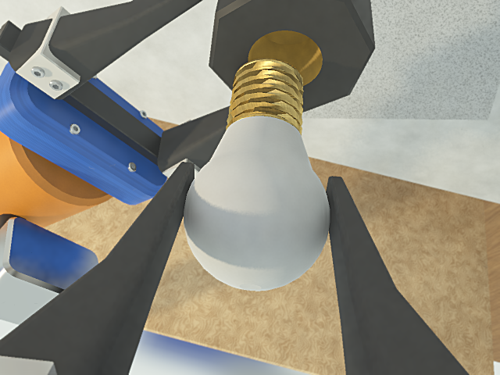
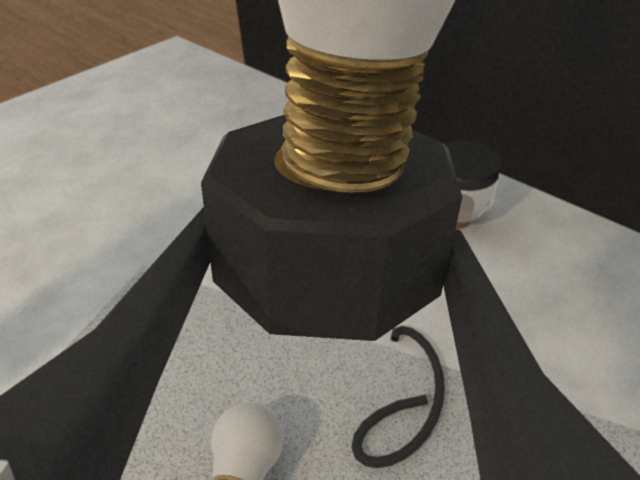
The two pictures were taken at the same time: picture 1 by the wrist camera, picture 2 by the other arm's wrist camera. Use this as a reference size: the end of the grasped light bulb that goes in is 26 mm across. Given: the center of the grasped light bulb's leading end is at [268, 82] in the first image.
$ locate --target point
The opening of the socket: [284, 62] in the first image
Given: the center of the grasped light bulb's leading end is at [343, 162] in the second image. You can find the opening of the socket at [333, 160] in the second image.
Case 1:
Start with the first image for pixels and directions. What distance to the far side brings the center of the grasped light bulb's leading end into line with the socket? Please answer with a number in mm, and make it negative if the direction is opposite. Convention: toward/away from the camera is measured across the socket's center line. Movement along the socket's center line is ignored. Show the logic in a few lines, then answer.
The first image: leading end at [268, 82], socket at [284, 62]
The second image: leading end at [343, 162], socket at [333, 160]
Let g be the gap along the axis, d the offset away from the first image's camera, and s the offset to the right in the first image
s ≈ -5.3 mm
In the first image it looks 7.4 mm out along the axis: 0.65 g + 0.76 d + 0.02 s = 7.4
In the second image it looks -0.3 mm out along the axis: 0.89 g - 0.27 d + 0.37 s = -0.3
Solving: g = 3.9 mm, d = 6.6 mm
=> -6.6
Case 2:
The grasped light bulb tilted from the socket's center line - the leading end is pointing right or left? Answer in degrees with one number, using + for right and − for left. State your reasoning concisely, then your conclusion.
Leading end at [268, 82]
50 mm back along its center line: [257, 204]
If it were straight, that would be at [256, 199]
The difference has a component of 1.2 px right
At about 3.29 px/mm, that's 1.2 / 3.29 = 0.4 mm
Its back end leans asin(0.4 / 50) = 0° that way
=> 0
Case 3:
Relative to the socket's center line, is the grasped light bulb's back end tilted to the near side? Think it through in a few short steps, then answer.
If it were straight, the grasped light bulb would be seen about 44° from end-on
It's seen about 47° from end-on
Its back end leans 47 - 44 = 3° to the far side, so its leading end points to the near side
=> no
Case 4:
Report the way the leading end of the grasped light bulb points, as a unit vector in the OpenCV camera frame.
[0.09, -0.87, 0.48]
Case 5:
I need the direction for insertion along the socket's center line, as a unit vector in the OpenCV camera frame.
[0.09, -0.84, 0.53]
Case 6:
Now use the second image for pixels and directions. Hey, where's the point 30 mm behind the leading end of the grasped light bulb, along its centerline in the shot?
[361, 10]
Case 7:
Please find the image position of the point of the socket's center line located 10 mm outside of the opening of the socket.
[335, 118]
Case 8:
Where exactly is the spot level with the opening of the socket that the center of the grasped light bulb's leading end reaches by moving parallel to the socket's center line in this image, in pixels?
[342, 178]
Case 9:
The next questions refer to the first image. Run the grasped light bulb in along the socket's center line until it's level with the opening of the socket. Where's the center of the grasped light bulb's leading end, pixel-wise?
[269, 75]
